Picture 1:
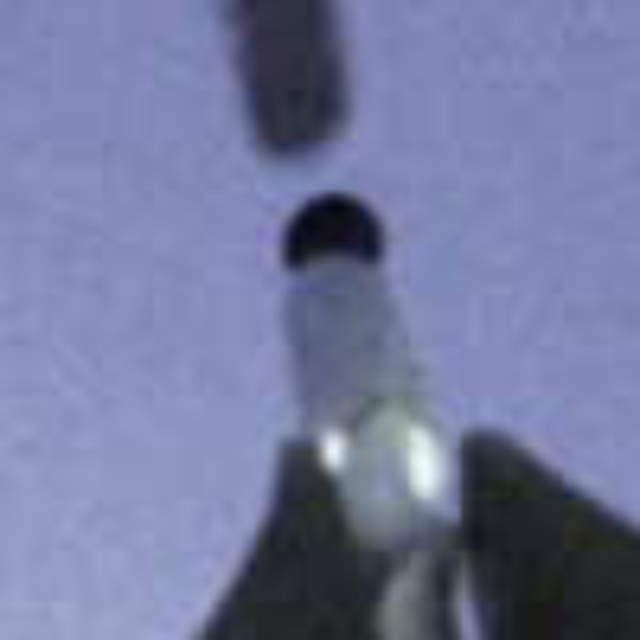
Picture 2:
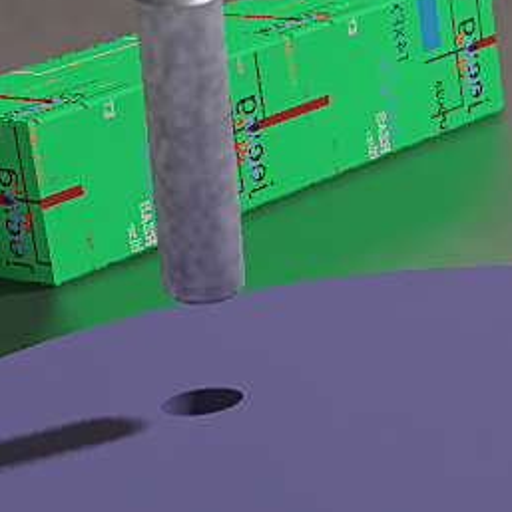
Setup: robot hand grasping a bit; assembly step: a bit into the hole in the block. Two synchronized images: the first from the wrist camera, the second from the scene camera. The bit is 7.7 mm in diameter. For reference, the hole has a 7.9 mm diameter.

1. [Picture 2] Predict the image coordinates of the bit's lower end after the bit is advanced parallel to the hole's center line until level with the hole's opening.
(222, 407)
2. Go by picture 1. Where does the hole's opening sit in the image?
(333, 245)
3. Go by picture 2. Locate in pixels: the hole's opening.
(201, 401)
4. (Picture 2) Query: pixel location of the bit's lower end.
(204, 290)
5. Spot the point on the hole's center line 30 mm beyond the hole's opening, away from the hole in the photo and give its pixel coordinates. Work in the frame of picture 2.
(154, 94)
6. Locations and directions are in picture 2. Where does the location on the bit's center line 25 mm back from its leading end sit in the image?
(181, 37)
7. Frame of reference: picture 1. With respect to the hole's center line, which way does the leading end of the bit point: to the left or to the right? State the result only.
right
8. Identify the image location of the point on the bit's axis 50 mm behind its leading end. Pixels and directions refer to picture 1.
(419, 624)
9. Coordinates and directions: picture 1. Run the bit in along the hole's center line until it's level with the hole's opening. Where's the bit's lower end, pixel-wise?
(297, 266)
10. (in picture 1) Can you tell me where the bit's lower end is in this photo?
(336, 306)
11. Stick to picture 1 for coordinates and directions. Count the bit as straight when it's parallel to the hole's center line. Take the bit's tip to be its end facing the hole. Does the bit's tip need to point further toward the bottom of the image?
Yes
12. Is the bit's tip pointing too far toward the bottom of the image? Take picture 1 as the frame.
No
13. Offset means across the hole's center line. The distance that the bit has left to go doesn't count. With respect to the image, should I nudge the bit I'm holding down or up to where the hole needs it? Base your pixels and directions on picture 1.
up
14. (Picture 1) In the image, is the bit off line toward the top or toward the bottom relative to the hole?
Toward the bottom
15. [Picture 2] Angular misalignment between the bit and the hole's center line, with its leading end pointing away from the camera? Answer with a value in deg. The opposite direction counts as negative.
+9
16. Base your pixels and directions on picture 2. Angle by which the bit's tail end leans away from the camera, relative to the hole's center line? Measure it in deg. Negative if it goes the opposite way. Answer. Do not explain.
-9
